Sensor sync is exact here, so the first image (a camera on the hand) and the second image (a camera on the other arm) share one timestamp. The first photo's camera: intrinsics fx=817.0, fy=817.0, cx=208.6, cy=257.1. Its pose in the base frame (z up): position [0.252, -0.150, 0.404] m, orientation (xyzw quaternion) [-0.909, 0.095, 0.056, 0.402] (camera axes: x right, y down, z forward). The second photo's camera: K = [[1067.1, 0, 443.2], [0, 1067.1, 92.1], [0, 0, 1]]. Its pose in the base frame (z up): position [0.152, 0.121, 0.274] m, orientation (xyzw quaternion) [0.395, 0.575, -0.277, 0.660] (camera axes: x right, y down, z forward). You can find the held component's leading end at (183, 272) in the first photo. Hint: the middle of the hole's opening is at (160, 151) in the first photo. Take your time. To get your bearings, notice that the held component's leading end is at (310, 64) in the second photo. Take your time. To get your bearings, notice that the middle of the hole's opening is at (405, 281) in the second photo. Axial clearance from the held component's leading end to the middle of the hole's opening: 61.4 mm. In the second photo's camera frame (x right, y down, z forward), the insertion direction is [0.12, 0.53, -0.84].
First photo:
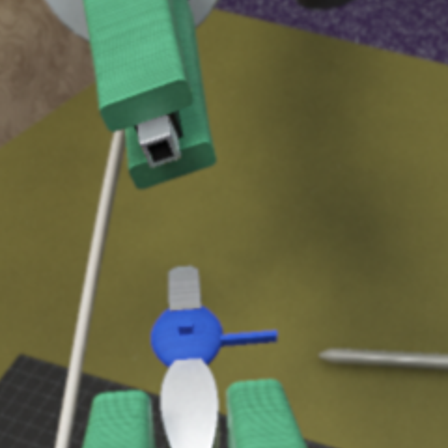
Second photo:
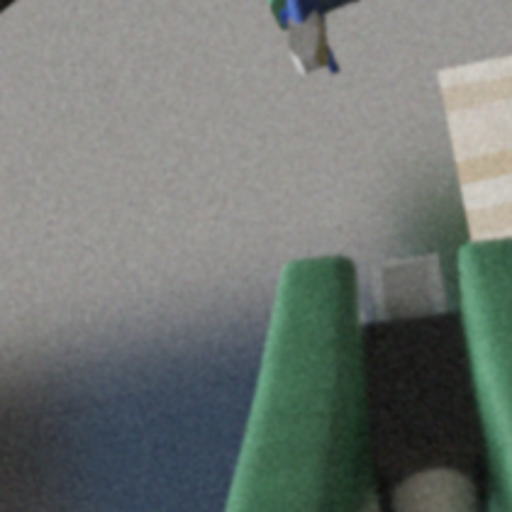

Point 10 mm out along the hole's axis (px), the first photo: (163, 173)
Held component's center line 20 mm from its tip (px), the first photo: (187, 350)
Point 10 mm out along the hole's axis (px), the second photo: (399, 229)
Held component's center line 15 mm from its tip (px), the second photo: (307, 18)
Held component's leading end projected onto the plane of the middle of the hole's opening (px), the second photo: (316, 315)
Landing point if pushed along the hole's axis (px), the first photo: (159, 109)
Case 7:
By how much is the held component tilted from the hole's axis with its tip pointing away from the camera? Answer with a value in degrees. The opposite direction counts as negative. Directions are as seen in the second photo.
+3.8
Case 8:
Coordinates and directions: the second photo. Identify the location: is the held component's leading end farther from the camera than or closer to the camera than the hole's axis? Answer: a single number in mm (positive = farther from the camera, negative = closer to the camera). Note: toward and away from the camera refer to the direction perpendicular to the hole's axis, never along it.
+4.3
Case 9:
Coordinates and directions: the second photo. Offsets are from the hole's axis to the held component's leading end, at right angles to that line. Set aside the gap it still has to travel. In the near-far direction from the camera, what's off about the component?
It's too far from the camera.
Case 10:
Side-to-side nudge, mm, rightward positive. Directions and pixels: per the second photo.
11.2 mm
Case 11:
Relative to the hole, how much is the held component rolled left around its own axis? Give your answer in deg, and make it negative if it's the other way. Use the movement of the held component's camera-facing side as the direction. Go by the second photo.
+14.4
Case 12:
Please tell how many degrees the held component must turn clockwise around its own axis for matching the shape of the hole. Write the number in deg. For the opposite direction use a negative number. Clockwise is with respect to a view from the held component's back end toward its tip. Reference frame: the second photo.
-14.4
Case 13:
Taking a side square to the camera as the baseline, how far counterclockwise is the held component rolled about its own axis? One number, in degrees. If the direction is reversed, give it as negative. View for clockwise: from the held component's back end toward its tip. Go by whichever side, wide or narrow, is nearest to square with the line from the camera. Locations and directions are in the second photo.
-18.5
